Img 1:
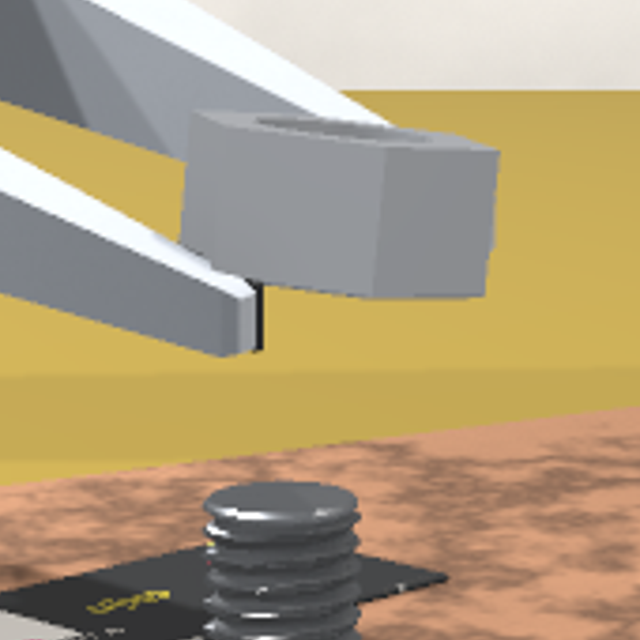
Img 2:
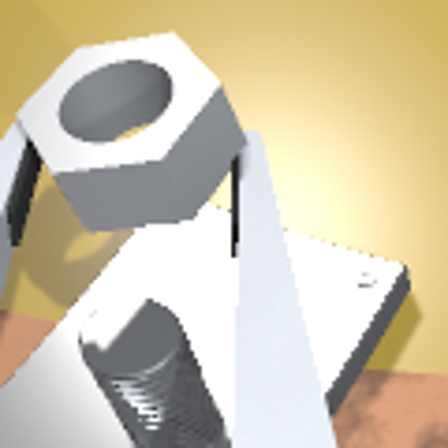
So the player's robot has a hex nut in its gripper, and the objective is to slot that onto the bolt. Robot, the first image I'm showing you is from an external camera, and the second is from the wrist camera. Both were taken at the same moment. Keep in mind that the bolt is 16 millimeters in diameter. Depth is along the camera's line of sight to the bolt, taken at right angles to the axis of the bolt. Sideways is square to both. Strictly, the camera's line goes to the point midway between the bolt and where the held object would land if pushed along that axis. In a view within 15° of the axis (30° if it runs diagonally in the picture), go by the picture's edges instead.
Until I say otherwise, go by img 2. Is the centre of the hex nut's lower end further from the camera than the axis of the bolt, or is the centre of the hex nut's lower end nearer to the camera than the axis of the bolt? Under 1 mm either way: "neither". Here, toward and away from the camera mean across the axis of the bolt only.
further

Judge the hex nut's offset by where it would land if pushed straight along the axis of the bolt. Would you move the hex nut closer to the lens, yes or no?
Yes

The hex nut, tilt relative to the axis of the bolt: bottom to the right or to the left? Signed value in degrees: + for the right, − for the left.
5

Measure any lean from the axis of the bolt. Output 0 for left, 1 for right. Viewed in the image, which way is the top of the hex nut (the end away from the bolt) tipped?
0

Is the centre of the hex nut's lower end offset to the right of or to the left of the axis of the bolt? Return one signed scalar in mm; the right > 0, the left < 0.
13

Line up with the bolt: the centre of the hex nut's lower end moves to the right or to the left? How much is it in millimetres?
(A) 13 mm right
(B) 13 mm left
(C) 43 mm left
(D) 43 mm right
B

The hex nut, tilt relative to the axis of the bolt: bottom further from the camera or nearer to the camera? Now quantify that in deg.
nearer, 5 deg

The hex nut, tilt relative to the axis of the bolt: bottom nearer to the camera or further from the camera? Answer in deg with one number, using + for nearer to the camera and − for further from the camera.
5
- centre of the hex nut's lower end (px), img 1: (329, 277)
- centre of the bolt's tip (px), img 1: (281, 496)
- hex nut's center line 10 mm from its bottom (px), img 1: (340, 169)
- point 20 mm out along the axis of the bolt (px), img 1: (277, 296)
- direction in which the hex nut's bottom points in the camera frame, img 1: [-0.11, 0.97, 0.22]
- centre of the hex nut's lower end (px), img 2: (148, 162)
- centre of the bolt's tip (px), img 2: (129, 335)
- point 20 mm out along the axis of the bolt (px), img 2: (94, 264)
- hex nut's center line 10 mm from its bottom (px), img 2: (124, 117)
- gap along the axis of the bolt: 25 mm
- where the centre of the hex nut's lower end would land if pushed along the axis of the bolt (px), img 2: (185, 255)
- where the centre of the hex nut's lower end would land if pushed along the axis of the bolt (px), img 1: (333, 534)

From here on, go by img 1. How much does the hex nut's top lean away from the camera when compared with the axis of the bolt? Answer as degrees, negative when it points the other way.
3

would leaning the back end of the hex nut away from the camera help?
no
